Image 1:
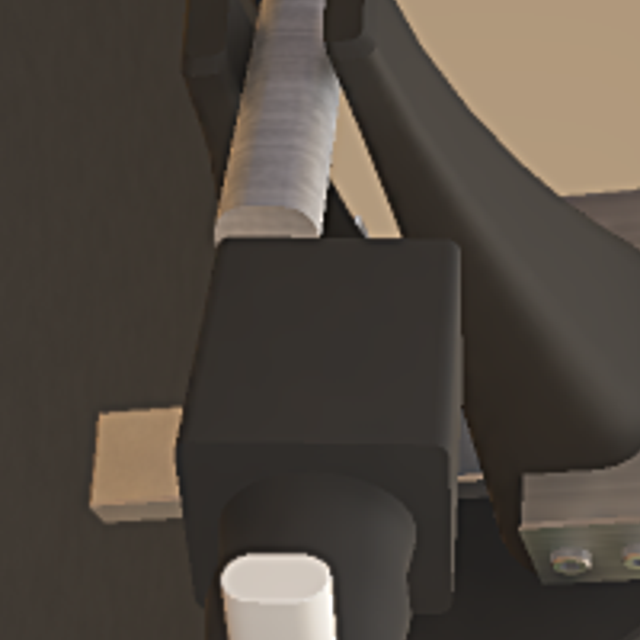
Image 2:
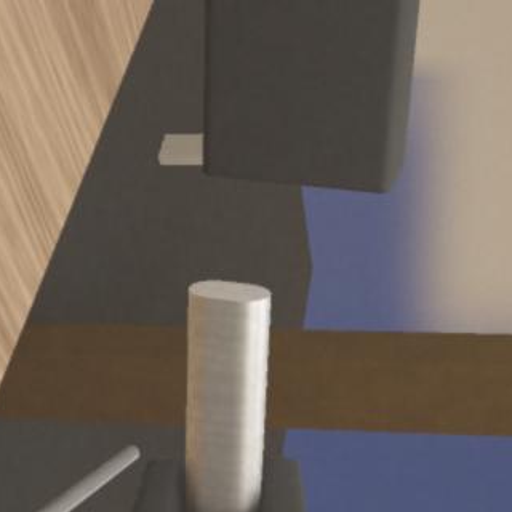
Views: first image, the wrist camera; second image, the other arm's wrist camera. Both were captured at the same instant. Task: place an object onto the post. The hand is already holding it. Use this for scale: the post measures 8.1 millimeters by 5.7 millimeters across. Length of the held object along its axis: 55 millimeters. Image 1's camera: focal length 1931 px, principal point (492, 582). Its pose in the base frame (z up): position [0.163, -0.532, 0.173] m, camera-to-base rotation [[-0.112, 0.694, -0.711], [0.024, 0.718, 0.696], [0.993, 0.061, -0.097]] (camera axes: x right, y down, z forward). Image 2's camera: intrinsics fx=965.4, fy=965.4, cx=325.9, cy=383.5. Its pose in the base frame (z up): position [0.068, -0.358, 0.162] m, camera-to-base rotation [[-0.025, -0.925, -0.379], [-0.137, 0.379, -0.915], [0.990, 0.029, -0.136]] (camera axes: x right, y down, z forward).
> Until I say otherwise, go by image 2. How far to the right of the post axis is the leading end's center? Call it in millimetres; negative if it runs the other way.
7.0
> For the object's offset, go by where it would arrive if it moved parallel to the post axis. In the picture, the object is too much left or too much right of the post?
Too much right
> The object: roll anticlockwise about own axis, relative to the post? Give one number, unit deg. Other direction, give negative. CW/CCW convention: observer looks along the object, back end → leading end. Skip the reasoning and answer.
0
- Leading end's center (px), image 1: (343, 321)
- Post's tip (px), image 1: (266, 237)
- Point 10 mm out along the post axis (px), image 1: (253, 315)
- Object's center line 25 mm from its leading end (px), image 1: (314, 561)
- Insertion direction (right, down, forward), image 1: [0.01, -0.70, 0.72]
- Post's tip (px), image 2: (229, 291)
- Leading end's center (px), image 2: (308, 170)
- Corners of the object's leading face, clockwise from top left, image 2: (199, 175), (239, 150), (404, 166), (389, 195)
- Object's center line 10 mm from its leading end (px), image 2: (314, 59)
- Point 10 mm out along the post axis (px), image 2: (233, 190)
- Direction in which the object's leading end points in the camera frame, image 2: [-0.07, 0.92, 0.39]
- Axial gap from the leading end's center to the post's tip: 12.3 mm
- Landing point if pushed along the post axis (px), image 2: (300, 295)
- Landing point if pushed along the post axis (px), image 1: (354, 224)
